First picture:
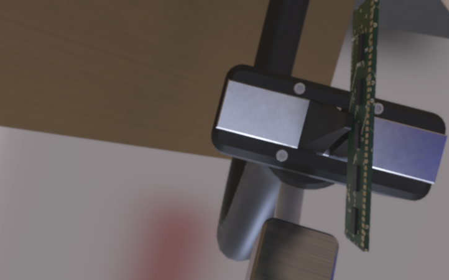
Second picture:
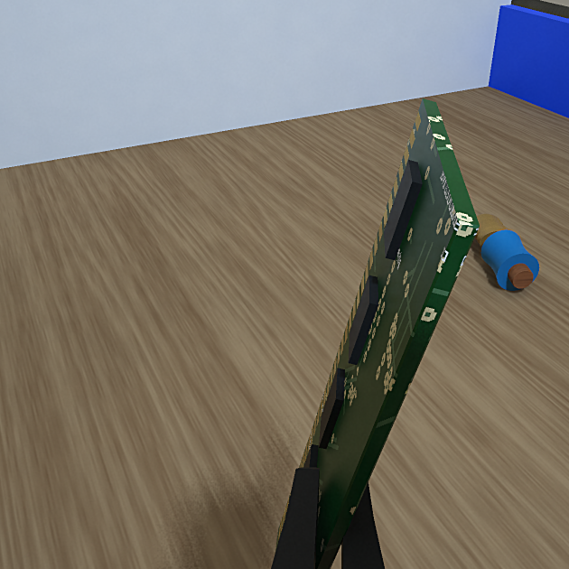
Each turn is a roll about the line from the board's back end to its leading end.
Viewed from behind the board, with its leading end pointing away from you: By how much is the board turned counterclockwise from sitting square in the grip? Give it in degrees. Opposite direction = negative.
-13
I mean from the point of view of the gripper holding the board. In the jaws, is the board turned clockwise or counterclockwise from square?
clockwise
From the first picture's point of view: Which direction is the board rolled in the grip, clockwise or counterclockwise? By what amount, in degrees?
counterclockwise, 13°
